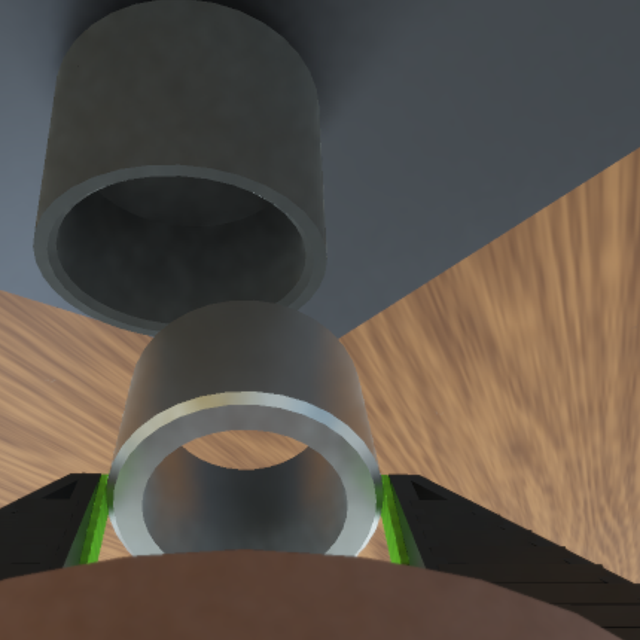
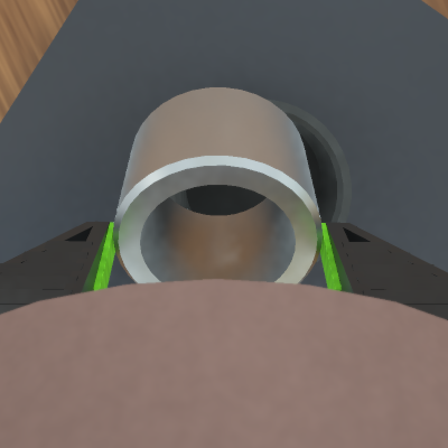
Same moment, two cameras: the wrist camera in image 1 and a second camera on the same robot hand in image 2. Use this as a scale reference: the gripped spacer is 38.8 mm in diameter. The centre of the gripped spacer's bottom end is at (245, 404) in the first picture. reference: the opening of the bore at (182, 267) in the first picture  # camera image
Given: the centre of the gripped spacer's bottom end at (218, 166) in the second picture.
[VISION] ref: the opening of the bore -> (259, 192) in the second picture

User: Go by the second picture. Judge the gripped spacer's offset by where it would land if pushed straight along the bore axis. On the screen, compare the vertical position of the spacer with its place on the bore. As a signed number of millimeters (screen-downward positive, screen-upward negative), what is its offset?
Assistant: -8.2 mm
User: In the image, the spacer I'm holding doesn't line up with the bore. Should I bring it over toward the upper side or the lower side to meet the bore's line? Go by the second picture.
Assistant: lower
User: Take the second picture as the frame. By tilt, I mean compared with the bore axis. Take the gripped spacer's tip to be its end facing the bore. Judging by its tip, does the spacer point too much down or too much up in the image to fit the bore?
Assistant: up
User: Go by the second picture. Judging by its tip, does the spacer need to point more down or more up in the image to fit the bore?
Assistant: down
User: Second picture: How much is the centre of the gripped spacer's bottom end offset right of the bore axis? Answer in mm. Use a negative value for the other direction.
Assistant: -10.7
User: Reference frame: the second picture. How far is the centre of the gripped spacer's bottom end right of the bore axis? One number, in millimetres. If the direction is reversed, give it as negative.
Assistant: -10.7
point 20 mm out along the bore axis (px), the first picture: (177, 372)
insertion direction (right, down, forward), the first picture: [0.00, -0.92, 0.40]
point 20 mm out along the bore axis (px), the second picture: (265, 202)
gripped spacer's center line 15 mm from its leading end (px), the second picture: (218, 208)
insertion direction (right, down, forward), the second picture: [-0.01, -0.08, 1.00]
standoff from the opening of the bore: 21.7 mm
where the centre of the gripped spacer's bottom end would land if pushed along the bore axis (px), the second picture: (218, 161)
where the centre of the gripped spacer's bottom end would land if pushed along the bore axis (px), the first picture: (245, 294)
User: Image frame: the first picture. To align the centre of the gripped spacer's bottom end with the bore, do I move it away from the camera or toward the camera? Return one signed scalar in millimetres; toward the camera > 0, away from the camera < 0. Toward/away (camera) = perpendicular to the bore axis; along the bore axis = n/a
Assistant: 7.7
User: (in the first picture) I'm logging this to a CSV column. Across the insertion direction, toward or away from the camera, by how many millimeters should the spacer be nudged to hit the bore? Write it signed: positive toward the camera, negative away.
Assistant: 7.7
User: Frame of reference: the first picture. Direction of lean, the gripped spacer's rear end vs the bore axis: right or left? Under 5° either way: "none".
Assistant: none
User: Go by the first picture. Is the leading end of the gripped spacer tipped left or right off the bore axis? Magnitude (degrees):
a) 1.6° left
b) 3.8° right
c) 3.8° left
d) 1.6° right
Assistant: d
